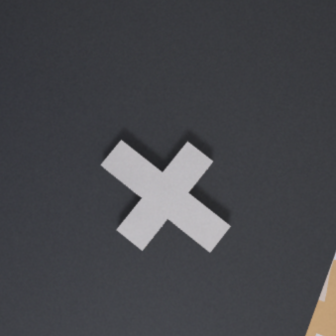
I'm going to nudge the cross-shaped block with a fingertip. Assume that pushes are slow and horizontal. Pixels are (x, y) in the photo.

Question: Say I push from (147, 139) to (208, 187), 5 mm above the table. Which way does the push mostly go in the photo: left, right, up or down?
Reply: right

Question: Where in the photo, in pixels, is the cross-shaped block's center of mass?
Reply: (165, 195)

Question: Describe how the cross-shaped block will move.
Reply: It slides, and turns clockwise by about 40° (seen from above).
